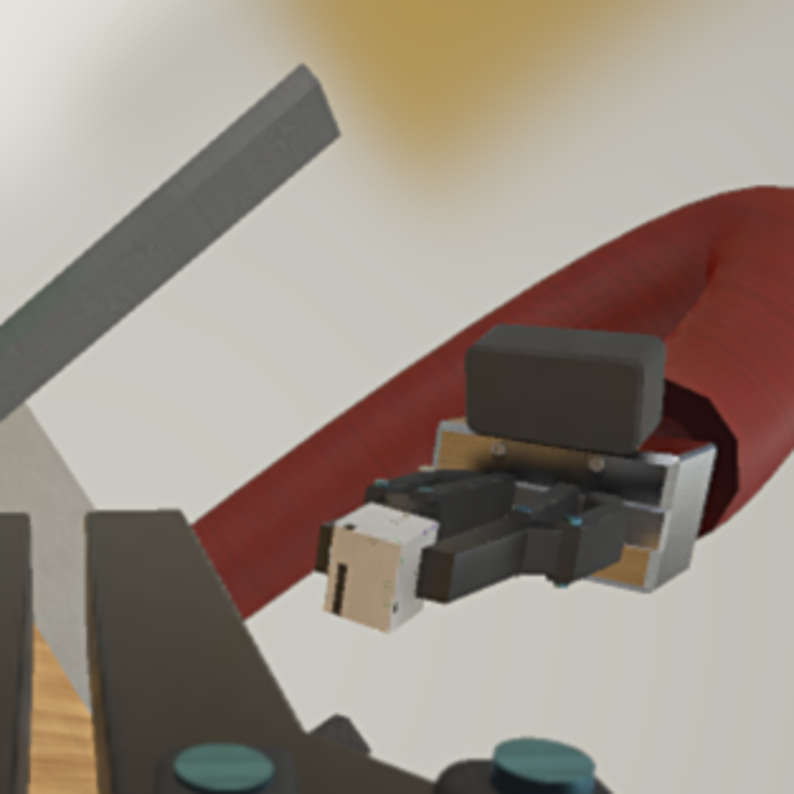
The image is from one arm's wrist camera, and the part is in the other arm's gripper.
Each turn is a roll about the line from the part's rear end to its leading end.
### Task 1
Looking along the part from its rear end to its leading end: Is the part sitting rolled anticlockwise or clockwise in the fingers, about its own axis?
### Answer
anticlockwise
